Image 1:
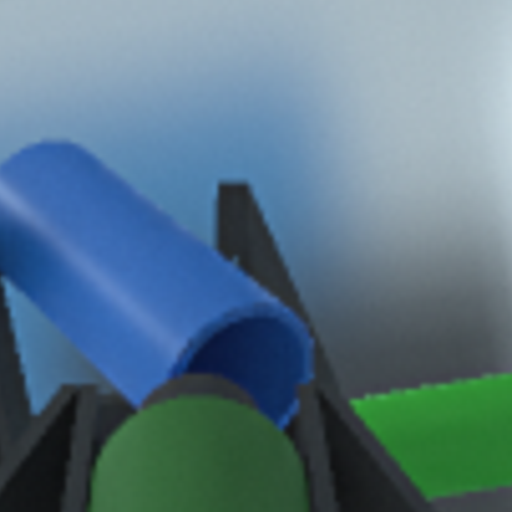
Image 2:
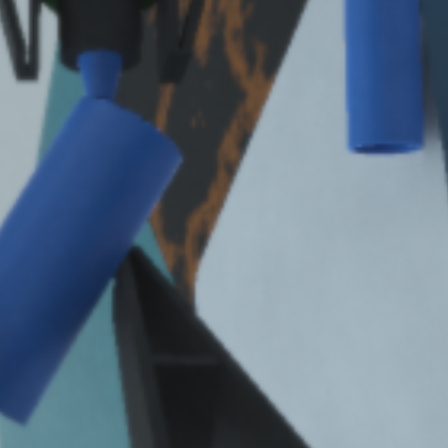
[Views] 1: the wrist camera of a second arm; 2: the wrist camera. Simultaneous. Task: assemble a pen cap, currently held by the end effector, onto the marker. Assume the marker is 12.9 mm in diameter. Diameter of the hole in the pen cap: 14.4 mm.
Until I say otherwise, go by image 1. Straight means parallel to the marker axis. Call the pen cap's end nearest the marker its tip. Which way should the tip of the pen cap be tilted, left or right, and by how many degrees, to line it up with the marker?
Left, 30 degrees
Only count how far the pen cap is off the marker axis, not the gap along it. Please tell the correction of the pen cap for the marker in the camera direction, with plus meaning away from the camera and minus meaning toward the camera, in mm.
-1 mm
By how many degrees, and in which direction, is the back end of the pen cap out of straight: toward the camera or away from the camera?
8°, toward the camera
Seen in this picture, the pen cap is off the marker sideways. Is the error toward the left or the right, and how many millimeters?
Toward the right, 4 mm
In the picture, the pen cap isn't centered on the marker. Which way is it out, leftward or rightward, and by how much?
Rightward, 4 mm
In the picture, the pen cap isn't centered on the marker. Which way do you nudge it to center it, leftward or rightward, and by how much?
Leftward, 4 mm
